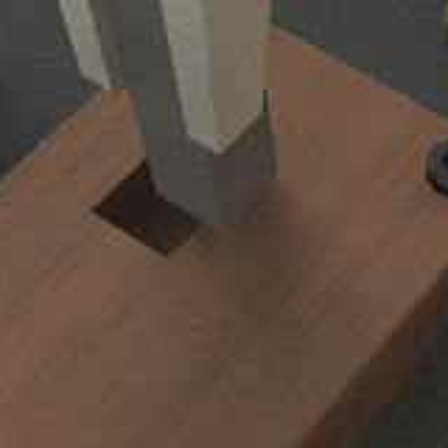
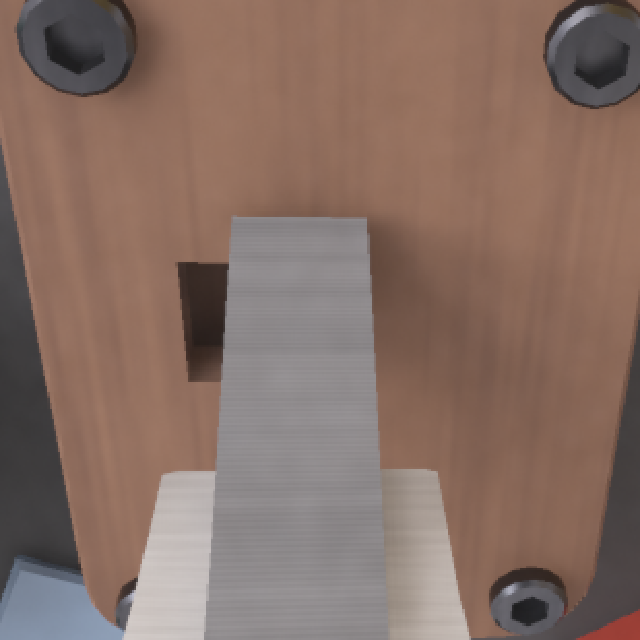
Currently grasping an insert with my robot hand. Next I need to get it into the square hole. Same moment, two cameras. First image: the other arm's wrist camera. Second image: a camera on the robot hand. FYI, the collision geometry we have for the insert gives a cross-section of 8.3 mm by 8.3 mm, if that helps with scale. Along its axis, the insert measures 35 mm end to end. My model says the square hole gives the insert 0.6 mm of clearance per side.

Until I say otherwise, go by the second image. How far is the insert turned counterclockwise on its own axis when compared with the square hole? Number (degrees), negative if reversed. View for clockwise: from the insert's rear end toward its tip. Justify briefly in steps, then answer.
Across its tip, its midline runs from (236, 269) to (366, 270)
Matched to the square hole, that would run from (236, 269) to (366, 270)
So it's rolled about 0°
Answer: 0
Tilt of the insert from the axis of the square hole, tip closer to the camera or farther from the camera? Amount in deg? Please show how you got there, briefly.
If it were straight, the insert would be seen about 31° from end-on
It's seen about 38° from end-on
Its rear end leans 38 - 31 = 7° farther from the camera, so its tip points closer to the camera
Answer: Closer, 7°
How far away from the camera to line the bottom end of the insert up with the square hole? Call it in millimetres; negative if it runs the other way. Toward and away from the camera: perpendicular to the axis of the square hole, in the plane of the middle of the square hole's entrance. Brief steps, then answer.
The second image: tip at (301, 270), square hole at (254, 324)
The first image: tip at (218, 183), square hole at (161, 202)
Let g be the gap along the axis, d the offset away from the second image's camera, and s the offset to the right in the second image
s ≈ 2.9 mm
In the second image it looks -3.7 mm out along the axis: 0.56 g + 0.83 d - 0.02 s = -3.7
In the first image it looks 1.2 mm out along the axis: 0.62 g - 0.51 d - 0.6 s = 1.2
Solving: g = 0.7 mm, d = -4.9 mm
Answer: 4.9
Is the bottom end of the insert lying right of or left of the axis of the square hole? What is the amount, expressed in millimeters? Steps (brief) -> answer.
Tip at (301, 270), square hole at (254, 324)
Gap along the axis ≈ 0.7 mm
Pushed straight in, it lands at (301, 264)
Its miss has a component of 44.2 px right
Scale that way ≈ 15.39 px/mm
Offset = 44.2 / 15.39 = 2.9 mm
Answer: Right, 2.9 mm
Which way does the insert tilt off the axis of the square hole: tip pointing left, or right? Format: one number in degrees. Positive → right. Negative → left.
-1
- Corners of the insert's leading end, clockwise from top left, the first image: (210, 133), (278, 172), (225, 234), (156, 193)
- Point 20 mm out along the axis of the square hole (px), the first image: (142, 59)
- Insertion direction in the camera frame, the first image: [-0.03, 0.63, 0.78]
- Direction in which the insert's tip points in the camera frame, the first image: [0.03, 0.55, 0.84]
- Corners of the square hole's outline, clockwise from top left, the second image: (176, 262), (325, 263), (326, 381), (188, 381)
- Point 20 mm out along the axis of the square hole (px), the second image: (241, 527)
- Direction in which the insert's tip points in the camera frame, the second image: [-0.10, -0.73, 0.67]
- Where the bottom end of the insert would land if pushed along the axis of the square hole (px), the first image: (218, 187)
